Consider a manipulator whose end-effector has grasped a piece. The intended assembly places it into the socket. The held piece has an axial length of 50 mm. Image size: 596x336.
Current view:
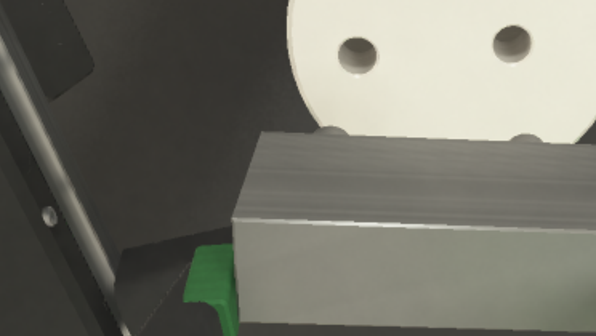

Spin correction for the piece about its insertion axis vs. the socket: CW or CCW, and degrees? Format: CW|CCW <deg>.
CCW 6.8
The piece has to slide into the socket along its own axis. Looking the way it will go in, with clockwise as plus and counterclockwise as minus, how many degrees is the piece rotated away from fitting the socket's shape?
+6.8°
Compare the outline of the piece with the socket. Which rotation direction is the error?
Clockwise
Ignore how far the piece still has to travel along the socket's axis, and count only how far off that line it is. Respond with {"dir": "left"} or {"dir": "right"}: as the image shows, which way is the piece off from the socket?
{"dir": "left"}
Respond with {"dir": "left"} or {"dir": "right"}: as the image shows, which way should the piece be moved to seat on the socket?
{"dir": "right"}
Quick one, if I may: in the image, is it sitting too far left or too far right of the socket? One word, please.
left
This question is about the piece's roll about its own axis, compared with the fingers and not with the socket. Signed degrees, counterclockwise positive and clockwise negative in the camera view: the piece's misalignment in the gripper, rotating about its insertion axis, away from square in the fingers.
-6.8°
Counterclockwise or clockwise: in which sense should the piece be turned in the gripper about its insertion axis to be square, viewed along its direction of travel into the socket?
Counterclockwise
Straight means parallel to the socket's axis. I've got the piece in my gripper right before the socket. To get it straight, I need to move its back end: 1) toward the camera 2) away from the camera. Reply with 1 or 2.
2
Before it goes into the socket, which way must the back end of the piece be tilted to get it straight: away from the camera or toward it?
The back end must be tilted 3.6° away from the camera.
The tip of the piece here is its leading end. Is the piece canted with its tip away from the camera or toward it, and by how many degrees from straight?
Tip away from the camera, 3.6°
